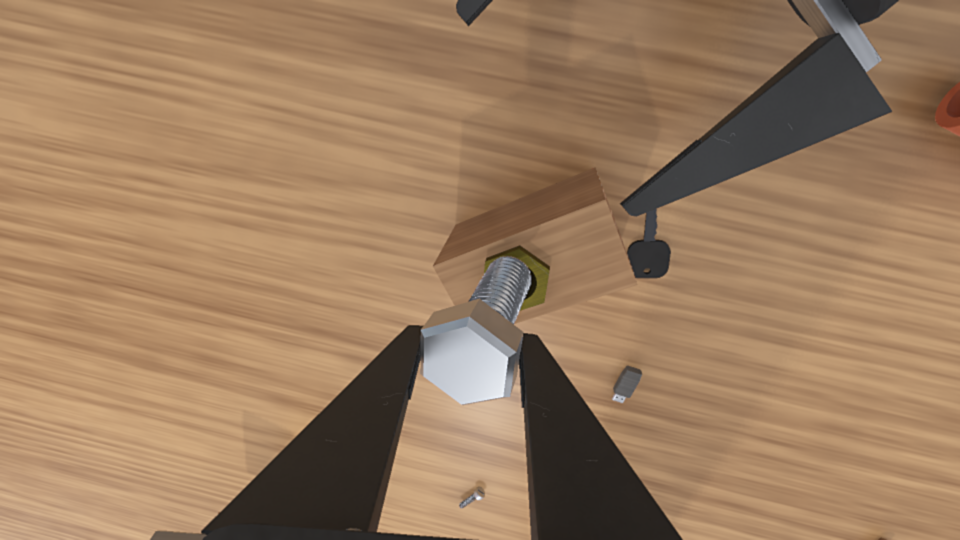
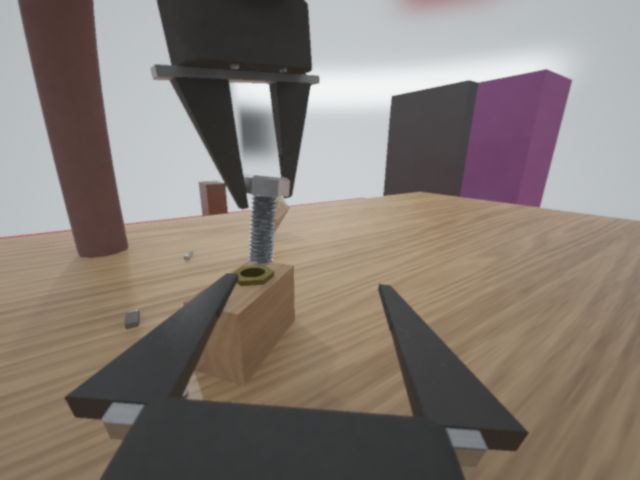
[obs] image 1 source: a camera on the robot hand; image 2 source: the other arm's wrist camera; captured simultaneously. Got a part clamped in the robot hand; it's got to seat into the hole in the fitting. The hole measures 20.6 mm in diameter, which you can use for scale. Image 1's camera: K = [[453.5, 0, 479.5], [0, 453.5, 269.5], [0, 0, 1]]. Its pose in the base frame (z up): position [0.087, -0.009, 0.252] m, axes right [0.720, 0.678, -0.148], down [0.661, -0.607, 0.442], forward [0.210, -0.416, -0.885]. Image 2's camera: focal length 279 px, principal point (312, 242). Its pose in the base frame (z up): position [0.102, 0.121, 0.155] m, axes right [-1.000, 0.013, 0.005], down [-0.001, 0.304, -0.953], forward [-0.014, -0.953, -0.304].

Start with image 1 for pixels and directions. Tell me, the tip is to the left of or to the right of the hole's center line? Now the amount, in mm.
3 mm left
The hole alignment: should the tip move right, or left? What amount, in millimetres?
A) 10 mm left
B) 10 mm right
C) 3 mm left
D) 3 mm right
D
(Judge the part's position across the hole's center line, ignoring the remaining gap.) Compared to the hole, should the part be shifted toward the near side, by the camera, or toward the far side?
Toward the far side, 9 mm.
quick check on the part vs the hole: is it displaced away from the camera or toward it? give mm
toward the camera, 9 mm
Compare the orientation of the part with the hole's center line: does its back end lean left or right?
left
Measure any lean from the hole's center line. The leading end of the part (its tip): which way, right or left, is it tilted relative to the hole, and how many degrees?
Right, 7°
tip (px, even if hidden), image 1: (509, 275)
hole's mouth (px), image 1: (515, 282)
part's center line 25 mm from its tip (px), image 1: (495, 303)
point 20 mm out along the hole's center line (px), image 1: (511, 304)
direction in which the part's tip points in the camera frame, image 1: [0.27, -0.43, 0.86]
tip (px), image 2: (260, 261)
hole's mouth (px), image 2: (252, 272)
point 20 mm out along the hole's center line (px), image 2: (251, 249)
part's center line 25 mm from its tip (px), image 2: (262, 230)
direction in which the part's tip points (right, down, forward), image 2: [-0.10, 0.97, 0.22]
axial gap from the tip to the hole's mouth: 11 mm
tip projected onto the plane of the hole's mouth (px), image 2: (261, 275)
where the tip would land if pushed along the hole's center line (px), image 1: (511, 264)
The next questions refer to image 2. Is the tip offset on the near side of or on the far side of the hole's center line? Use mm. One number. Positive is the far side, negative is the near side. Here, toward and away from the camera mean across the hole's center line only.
-7
